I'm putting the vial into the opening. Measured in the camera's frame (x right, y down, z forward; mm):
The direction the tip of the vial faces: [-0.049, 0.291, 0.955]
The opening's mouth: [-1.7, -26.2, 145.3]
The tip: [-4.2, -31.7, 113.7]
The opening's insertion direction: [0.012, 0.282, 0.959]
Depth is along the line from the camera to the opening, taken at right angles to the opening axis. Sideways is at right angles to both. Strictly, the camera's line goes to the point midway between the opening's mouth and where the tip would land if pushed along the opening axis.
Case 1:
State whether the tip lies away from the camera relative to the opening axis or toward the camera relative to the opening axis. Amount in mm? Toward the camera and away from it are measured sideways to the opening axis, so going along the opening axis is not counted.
toward, 3 mm

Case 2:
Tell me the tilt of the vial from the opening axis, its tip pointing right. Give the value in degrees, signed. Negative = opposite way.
-3

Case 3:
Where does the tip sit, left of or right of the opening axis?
left
